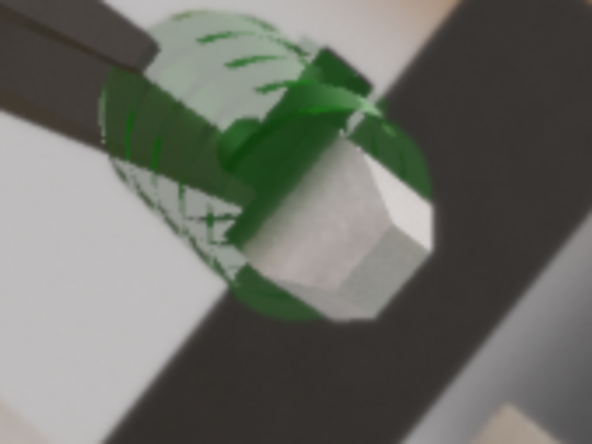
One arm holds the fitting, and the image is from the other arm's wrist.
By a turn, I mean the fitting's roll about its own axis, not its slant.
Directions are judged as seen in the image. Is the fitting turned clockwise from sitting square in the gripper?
No
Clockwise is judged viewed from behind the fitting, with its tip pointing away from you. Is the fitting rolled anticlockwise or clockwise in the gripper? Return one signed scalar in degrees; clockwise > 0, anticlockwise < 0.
5
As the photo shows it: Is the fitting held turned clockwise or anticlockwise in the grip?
Anticlockwise
